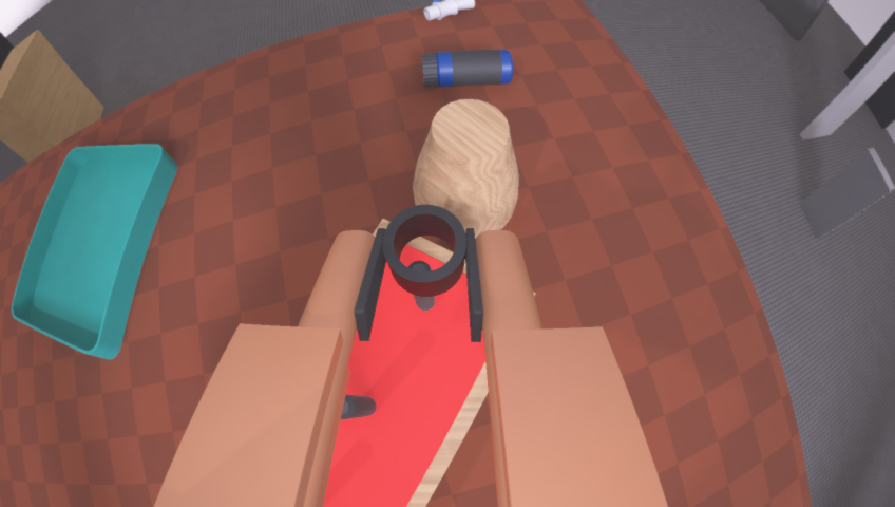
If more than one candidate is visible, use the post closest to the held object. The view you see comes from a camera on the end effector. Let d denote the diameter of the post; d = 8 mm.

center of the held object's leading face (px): [427, 260]
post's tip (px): [418, 270]
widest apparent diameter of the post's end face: 15 px
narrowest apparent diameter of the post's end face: 14 px
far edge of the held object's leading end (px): [421, 227]
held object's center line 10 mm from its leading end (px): [425, 249]
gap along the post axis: 0.0002 m
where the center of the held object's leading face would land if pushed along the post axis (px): [427, 261]
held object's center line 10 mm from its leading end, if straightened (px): [425, 249]
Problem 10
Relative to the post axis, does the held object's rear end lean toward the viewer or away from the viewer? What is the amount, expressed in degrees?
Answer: 0.2° away
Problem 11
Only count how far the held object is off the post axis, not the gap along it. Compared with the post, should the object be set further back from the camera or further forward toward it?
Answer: Further forward
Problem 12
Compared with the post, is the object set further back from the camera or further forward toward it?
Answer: Further back
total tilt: 0.2°
